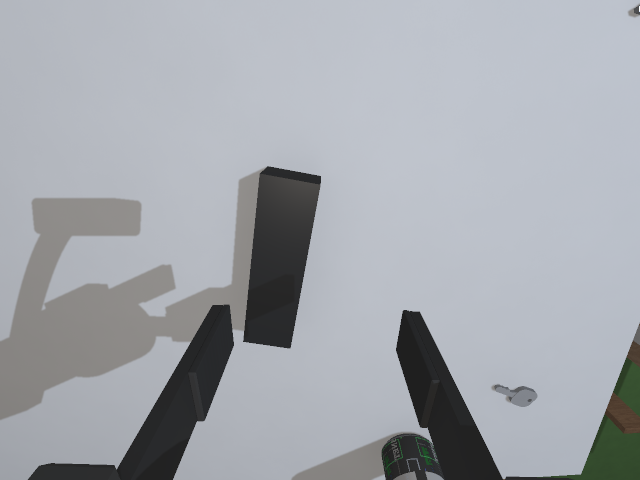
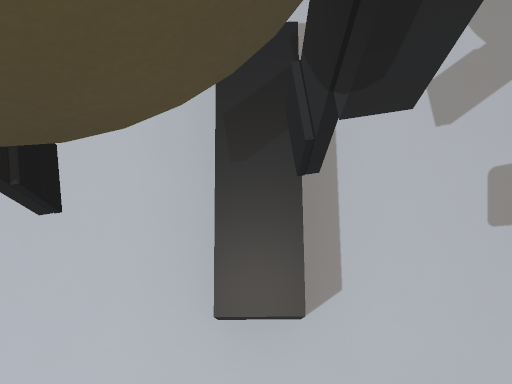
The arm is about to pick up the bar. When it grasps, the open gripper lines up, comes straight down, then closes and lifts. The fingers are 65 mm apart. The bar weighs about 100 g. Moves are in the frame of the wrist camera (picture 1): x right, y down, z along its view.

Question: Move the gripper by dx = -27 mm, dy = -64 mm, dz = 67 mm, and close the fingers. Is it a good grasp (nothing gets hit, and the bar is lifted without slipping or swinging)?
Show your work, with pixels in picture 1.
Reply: Open fingertips: (222, 189) and (326, 193)
Their height above the table: 12 mm
Way in: clear.
The fingers overlap it by 14 mm from their tips.
Width at the pads: 35 mm
Once gripped, the pads press on it head-on.
Weight: about 100 g
Center of mass: (279, 263), 51 mm horizontally from the middle of where it's gripped
The pads can hold that.
Answer: Yes

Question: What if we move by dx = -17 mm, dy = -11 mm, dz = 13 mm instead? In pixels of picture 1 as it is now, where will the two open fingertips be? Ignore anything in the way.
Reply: (202, 290) and (350, 295)

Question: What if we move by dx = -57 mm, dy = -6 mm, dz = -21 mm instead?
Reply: (32, 325) and (237, 332)

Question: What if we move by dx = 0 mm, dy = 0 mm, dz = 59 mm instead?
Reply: (262, 295) and (371, 299)

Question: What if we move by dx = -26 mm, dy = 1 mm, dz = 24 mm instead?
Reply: (191, 313) and (329, 317)

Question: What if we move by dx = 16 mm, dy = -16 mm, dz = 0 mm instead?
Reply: (274, 283) and (440, 288)

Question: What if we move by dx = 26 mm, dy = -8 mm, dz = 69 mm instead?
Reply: (307, 280) and (410, 283)

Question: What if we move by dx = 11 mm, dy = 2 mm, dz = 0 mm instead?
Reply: (259, 329) and (425, 334)
